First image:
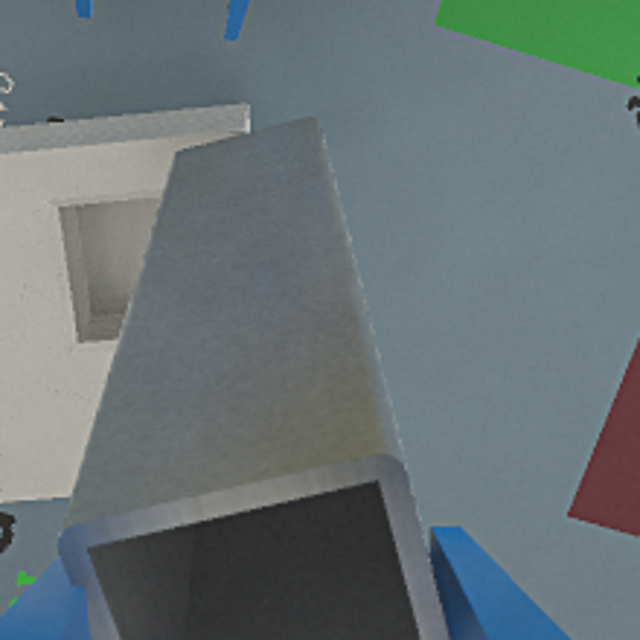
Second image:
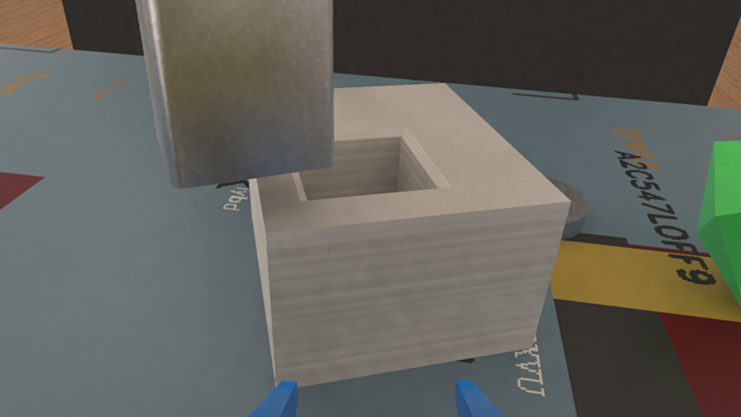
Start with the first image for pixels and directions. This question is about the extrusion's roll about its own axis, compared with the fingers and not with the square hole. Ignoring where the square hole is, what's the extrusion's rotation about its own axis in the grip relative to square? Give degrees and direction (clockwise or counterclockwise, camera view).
14.4° counterclockwise
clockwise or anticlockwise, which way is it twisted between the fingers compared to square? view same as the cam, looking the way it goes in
anticlockwise
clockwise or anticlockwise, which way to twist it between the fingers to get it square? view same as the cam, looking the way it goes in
clockwise
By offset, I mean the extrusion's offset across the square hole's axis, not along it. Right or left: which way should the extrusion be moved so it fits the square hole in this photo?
left
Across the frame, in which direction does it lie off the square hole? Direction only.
right
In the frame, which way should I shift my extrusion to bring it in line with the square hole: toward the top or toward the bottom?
bottom
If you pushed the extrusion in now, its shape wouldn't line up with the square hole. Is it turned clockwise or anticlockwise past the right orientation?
It's turned anticlockwise past it.
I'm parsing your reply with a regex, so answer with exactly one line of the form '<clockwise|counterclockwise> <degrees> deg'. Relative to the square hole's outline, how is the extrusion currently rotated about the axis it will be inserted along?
counterclockwise 9.2 deg
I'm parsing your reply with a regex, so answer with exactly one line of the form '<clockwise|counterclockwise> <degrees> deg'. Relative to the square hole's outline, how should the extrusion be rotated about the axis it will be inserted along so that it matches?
clockwise 9.2 deg
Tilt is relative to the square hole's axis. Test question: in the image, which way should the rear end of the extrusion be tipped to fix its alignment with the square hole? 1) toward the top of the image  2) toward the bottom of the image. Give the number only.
1
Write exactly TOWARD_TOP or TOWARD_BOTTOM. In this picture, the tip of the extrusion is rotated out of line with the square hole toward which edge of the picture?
TOWARD_TOP
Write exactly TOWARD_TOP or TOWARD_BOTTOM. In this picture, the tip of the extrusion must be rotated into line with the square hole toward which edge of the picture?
TOWARD_BOTTOM
